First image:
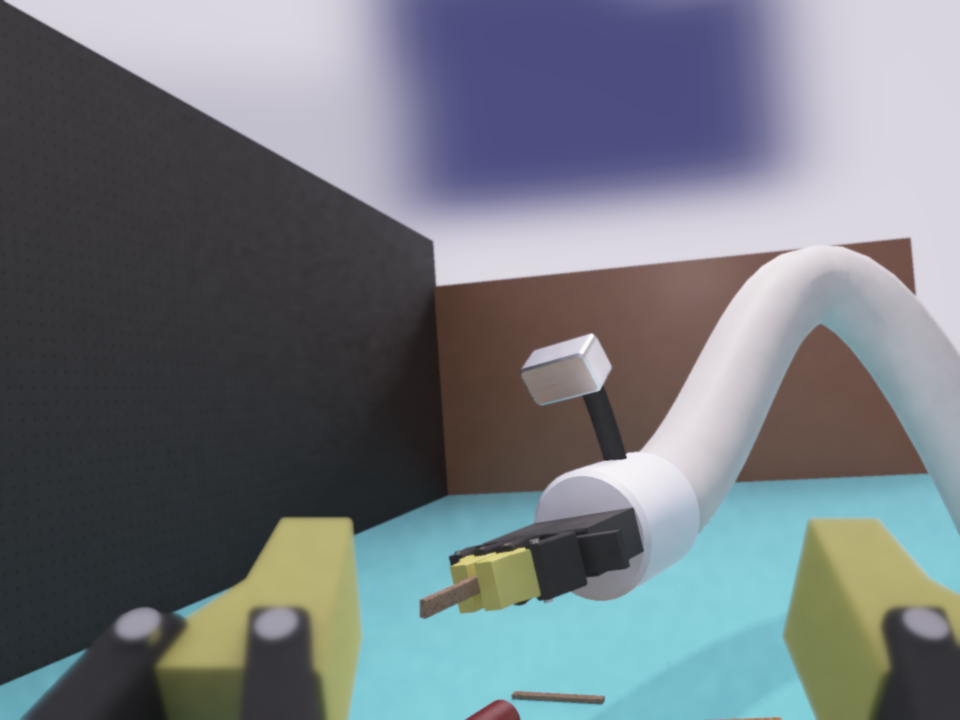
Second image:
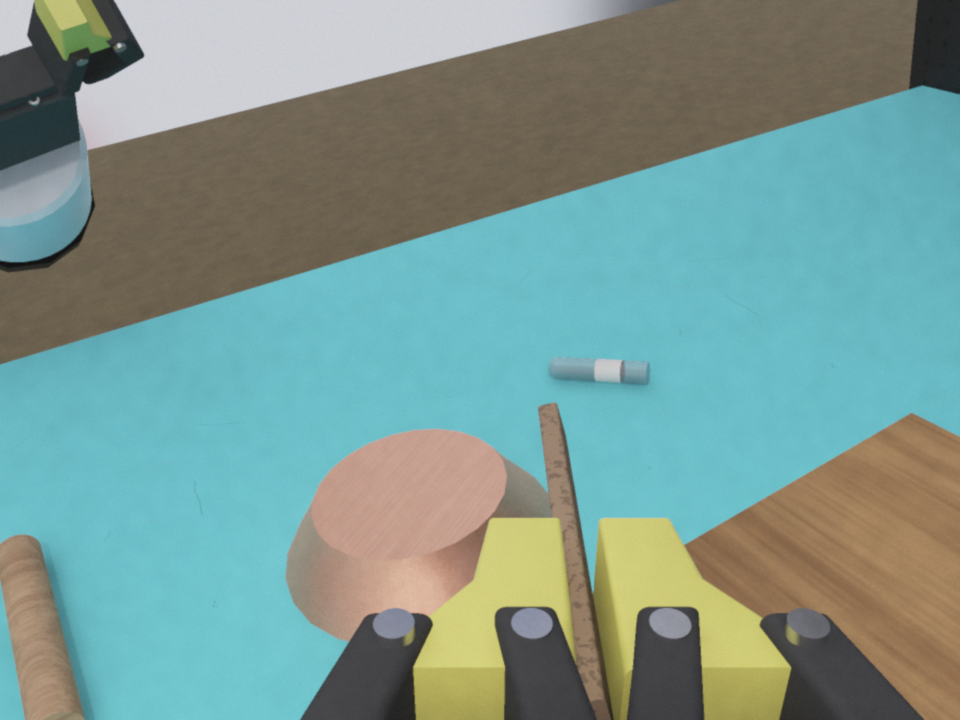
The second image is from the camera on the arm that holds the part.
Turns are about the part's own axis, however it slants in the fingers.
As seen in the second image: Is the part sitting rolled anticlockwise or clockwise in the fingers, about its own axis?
anticlockwise

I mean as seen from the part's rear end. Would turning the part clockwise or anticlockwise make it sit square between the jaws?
clockwise

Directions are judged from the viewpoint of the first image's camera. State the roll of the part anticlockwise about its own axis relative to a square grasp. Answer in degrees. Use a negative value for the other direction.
-15
